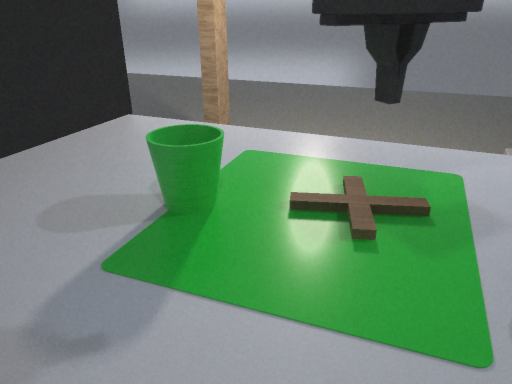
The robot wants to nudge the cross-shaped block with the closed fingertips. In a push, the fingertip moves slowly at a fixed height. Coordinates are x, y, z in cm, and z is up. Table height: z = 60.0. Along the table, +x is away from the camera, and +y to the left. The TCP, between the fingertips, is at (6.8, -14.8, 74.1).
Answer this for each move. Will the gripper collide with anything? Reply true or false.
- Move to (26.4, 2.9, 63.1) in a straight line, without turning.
true
